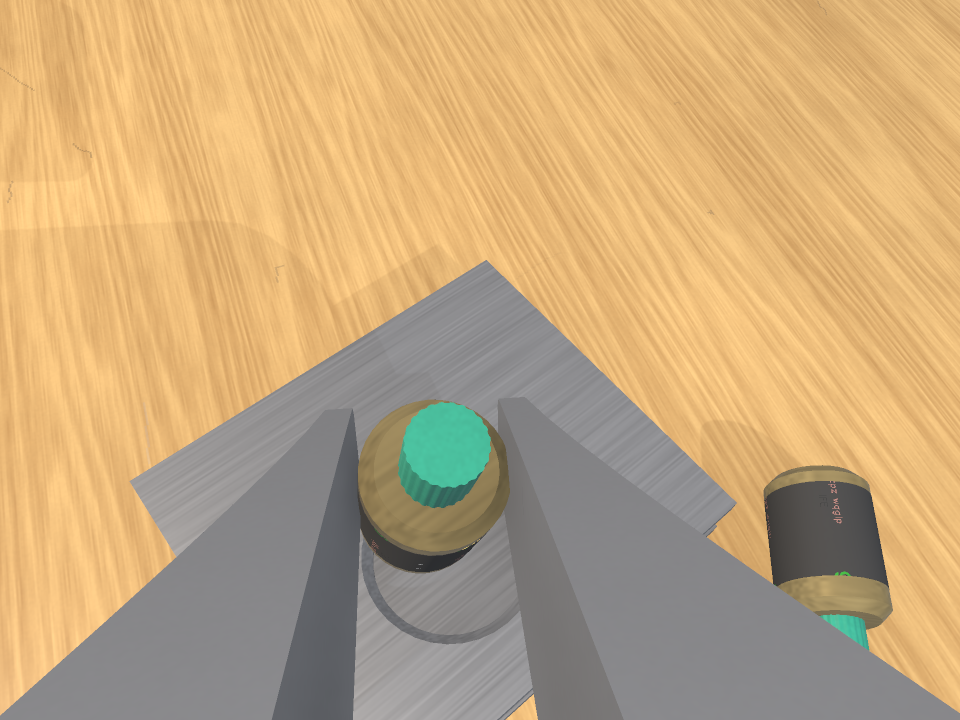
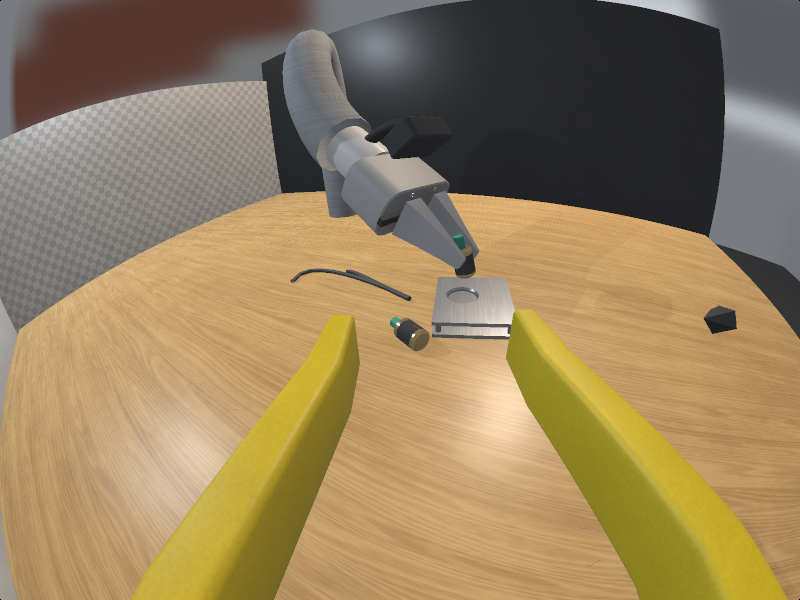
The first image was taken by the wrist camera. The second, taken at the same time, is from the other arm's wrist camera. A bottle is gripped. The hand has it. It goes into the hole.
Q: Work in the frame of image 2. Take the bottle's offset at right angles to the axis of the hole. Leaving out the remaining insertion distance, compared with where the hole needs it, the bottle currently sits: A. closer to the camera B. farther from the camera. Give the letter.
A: B

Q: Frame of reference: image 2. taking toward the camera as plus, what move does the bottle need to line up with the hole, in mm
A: +3.8 mm

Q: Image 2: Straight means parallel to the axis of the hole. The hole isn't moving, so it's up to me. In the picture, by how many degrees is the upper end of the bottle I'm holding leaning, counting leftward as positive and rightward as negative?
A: 12°

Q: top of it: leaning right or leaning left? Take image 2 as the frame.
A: left

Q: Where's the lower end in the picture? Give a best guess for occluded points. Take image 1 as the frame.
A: (420, 510)

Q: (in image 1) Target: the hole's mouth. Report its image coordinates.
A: (450, 551)

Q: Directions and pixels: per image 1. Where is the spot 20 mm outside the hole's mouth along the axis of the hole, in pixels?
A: (450, 513)

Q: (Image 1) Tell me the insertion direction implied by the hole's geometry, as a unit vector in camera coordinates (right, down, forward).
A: [-0.03, 0.53, 0.85]

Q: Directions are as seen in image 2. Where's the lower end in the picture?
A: (466, 274)

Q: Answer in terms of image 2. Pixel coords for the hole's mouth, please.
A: (462, 294)

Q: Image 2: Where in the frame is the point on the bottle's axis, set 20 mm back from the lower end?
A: (462, 256)

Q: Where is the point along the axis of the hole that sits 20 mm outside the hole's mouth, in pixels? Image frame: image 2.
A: (463, 277)

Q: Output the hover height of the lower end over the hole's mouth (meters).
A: 0.0208 m

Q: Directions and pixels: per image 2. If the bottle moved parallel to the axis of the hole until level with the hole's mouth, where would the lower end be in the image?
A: (465, 293)

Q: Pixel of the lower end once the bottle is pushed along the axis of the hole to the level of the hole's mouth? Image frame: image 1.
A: (424, 551)
